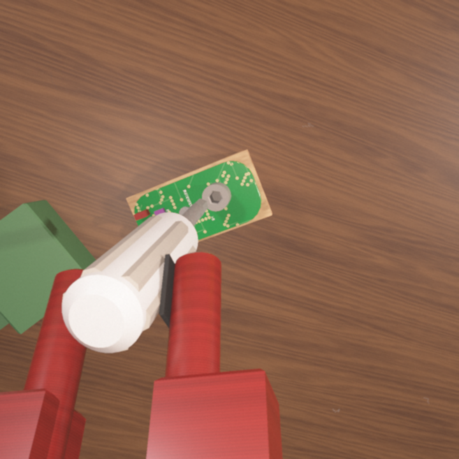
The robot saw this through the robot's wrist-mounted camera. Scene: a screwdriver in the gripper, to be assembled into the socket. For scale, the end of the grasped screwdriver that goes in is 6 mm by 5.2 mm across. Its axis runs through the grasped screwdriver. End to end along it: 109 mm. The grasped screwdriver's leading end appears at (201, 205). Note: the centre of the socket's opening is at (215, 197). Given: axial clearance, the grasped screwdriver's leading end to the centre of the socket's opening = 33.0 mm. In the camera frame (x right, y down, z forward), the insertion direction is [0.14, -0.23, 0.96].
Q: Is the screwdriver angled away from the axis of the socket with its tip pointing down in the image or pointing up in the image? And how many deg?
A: 3° up
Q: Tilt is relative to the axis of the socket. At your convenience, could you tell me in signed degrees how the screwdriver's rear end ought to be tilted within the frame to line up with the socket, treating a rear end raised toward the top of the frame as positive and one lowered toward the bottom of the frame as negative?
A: +3°
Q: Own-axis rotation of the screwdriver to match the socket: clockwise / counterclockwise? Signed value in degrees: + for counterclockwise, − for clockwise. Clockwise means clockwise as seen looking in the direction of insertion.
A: 12
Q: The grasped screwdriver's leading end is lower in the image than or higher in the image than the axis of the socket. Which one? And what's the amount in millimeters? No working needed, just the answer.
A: 2.3 mm higher
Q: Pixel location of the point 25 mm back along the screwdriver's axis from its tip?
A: (188, 219)
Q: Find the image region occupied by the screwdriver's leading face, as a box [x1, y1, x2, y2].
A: [195, 198, 208, 211]
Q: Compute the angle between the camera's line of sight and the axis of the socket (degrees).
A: 13
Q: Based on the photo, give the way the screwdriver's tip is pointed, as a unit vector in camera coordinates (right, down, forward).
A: [0.14, -0.27, 0.95]
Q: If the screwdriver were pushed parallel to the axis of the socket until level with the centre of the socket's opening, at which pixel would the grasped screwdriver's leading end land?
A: (214, 193)
